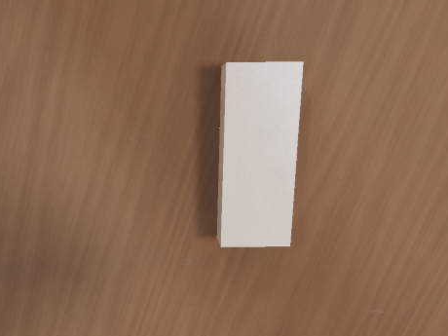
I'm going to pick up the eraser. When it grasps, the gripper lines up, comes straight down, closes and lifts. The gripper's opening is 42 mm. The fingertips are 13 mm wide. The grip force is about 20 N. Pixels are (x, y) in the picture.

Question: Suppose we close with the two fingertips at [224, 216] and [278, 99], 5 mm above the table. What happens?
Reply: A finger hits the eraser on the way in.
